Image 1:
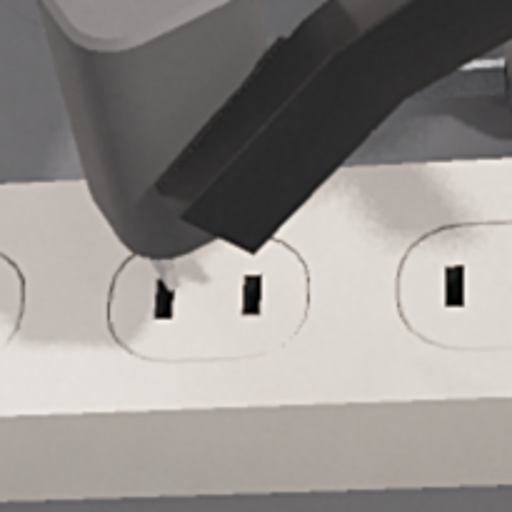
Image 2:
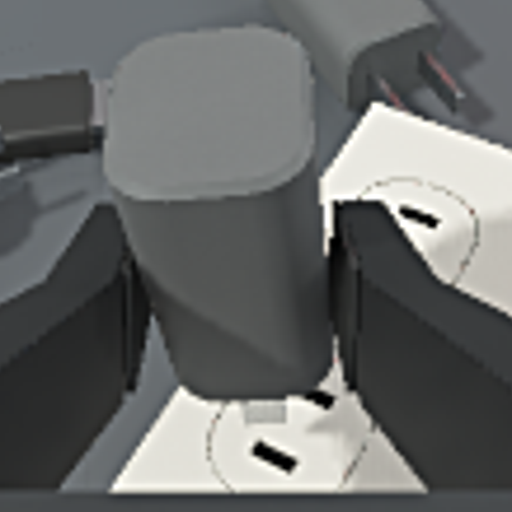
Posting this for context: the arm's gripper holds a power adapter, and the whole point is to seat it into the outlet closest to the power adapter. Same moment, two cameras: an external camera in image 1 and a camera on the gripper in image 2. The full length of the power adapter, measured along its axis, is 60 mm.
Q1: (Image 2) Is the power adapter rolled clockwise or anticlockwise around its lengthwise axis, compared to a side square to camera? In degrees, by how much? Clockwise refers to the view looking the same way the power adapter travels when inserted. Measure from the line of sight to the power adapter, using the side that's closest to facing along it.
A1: Clockwise, 9°

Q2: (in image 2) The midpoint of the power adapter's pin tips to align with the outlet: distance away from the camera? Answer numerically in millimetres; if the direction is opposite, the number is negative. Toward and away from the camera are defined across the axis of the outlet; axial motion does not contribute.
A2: -0.6

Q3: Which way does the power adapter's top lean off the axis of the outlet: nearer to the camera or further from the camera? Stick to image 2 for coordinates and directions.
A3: Further

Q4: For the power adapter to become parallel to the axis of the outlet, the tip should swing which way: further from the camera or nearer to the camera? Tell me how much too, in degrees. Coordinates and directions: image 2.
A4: Further, 2°

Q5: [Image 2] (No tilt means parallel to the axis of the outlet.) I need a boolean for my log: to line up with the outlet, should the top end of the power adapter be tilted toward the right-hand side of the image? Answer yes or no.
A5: yes

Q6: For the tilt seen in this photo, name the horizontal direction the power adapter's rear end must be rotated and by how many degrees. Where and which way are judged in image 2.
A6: Right, 4°

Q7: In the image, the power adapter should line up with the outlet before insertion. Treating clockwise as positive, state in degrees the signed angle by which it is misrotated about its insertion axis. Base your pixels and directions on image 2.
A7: -30°
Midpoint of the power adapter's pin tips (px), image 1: (205, 254)
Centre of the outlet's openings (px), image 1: (208, 296)
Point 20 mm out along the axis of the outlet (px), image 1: (189, 205)
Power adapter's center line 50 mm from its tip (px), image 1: (152, 15)
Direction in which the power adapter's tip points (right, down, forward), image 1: [0.13, 0.61, 0.78]
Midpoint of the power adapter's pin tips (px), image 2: (265, 383)
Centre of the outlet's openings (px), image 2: (293, 424)
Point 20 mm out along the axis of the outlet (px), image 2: (290, 364)
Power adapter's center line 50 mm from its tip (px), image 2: (219, 164)
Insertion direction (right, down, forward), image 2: [0.08, 0.58, 0.81]
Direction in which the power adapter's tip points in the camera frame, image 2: [0.14, 0.60, 0.79]
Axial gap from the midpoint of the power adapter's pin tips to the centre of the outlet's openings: 13.7 mm
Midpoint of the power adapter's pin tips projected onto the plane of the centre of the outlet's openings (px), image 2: (268, 422)
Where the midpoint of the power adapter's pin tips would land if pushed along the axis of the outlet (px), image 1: (218, 316)

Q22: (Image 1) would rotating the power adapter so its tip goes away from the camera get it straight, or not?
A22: no
